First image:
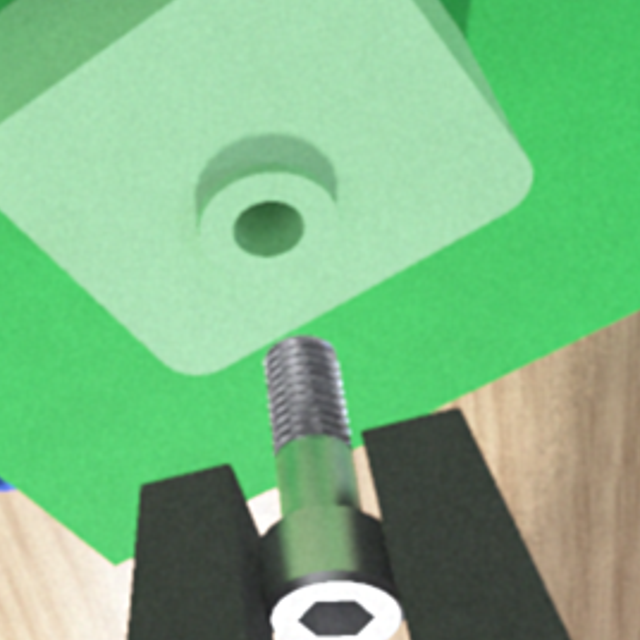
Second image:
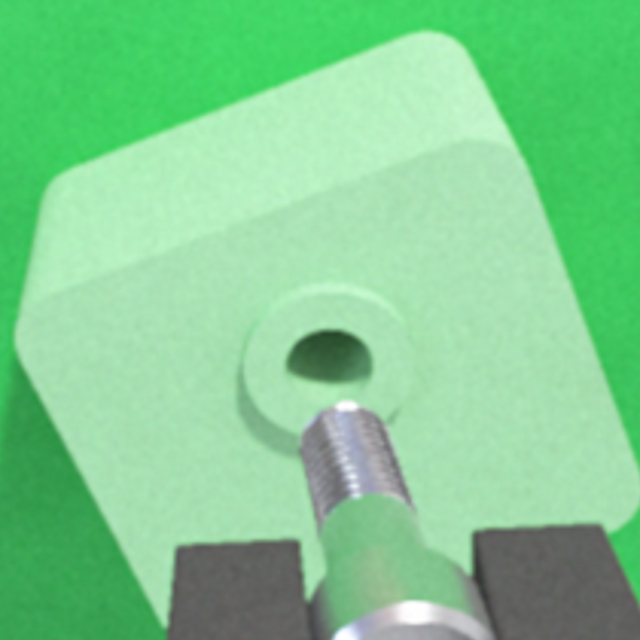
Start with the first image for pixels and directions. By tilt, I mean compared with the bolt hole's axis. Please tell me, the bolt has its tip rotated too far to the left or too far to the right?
Too far to the right.

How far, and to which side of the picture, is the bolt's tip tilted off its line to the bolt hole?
2.7° to the right

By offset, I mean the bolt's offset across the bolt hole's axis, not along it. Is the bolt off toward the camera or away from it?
away

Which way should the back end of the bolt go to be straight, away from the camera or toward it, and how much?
Toward the camera, 2.3 degrees.

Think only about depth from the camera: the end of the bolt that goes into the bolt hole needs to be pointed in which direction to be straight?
Away from the camera

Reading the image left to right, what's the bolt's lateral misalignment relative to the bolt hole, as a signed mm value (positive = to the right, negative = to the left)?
+1 mm

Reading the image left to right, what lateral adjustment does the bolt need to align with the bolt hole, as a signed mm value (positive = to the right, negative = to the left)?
-1 mm

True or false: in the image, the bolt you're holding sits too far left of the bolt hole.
False
